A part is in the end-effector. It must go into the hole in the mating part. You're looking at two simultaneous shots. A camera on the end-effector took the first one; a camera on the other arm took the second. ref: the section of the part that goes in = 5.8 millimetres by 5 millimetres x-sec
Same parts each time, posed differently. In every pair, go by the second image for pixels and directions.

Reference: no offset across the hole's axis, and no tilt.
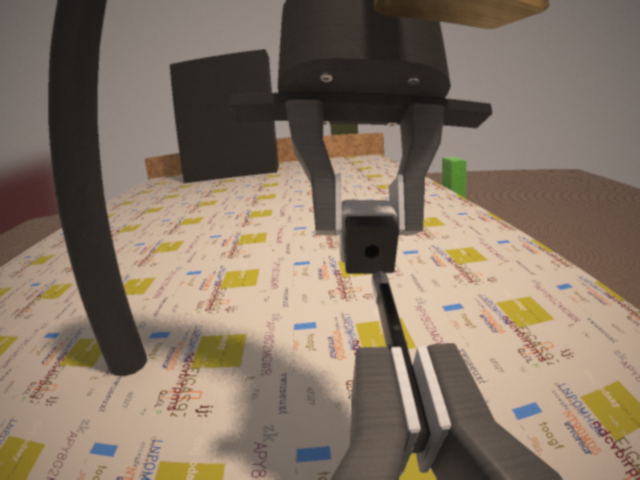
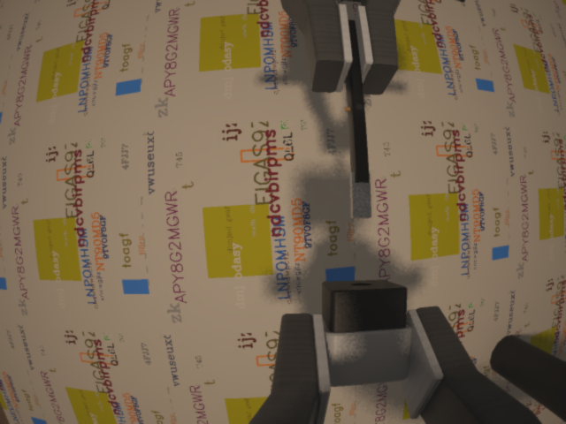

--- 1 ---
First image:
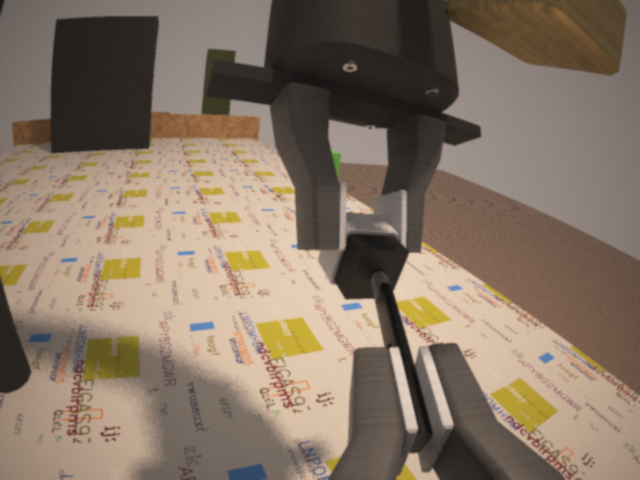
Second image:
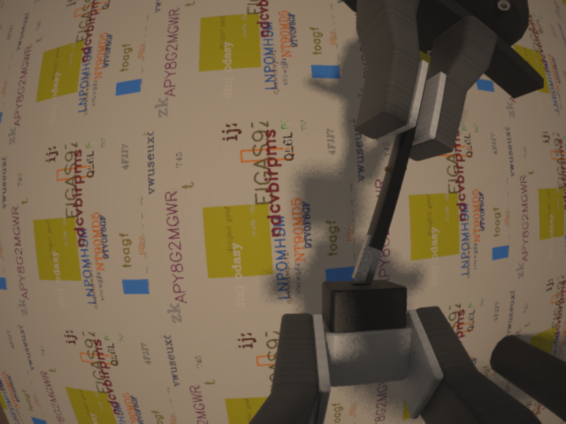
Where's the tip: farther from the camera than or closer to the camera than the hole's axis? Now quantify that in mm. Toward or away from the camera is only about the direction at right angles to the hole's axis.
0.0 mm
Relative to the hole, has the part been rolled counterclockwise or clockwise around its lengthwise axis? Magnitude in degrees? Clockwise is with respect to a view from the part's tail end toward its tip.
2° counterclockwise
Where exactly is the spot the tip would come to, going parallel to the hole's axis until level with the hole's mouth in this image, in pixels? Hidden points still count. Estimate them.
x=361, y=284
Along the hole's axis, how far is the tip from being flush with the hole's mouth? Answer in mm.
1.0 mm

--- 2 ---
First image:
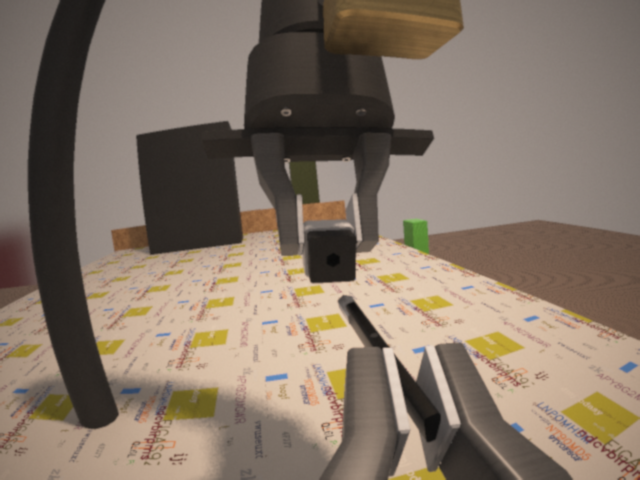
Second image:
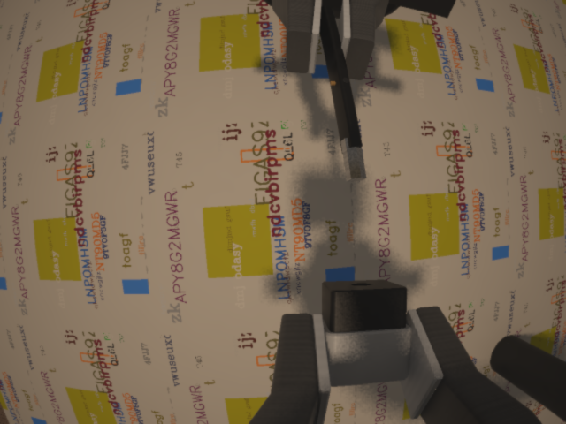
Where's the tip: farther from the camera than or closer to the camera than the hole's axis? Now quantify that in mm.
4.9 mm farther
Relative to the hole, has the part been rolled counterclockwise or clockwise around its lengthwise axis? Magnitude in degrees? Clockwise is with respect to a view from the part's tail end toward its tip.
14° counterclockwise
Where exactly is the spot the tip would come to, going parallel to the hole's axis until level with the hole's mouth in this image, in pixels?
x=358, y=282
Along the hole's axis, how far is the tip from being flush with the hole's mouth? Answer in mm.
29.2 mm

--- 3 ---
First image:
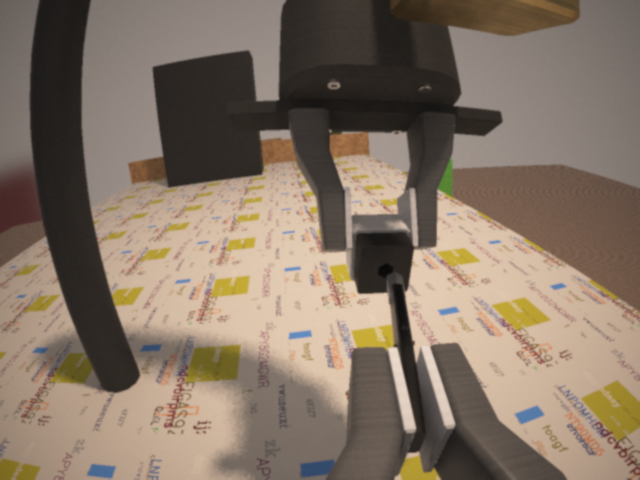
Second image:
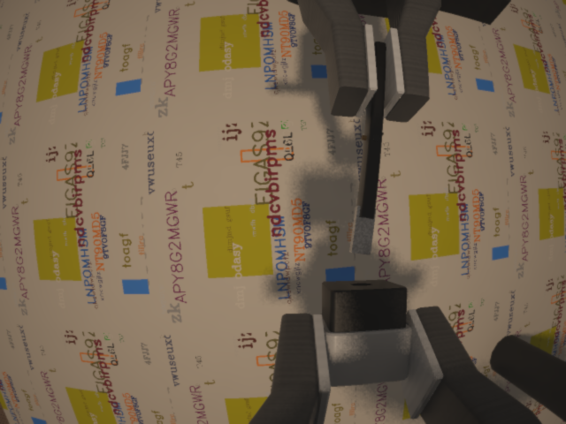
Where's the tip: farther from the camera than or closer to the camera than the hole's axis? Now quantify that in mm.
2.1 mm closer
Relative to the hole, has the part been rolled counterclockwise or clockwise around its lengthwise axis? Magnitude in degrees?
0°
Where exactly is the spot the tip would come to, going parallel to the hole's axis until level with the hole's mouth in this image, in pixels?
x=359, y=285
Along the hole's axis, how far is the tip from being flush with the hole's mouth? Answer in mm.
8.3 mm

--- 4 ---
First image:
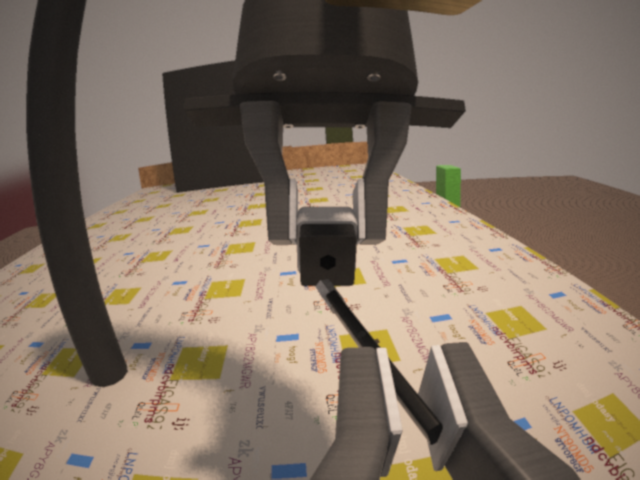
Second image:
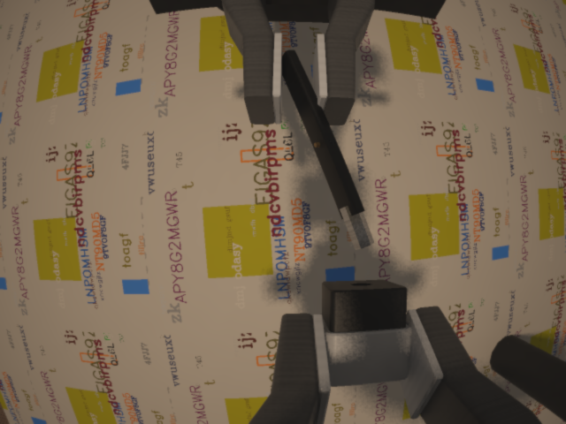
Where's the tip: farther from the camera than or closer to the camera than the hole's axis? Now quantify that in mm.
3.4 mm farther
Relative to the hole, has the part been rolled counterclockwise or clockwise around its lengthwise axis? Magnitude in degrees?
22° counterclockwise
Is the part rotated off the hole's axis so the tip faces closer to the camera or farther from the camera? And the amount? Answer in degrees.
5° farther
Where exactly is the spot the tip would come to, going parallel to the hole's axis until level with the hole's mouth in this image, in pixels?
x=364, y=282
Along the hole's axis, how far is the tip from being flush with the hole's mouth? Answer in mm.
10.1 mm

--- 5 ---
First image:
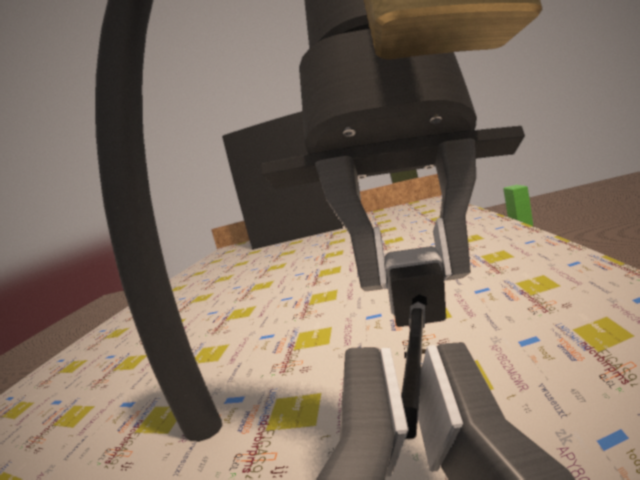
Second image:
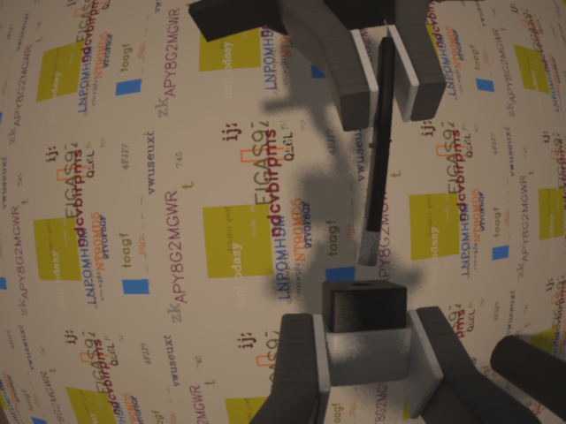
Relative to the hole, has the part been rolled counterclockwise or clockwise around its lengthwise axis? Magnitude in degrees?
4° clockwise
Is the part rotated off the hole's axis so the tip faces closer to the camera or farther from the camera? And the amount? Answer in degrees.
8° farther
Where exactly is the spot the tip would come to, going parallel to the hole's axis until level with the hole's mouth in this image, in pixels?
x=365, y=284
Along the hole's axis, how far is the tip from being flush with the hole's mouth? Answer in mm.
5.5 mm
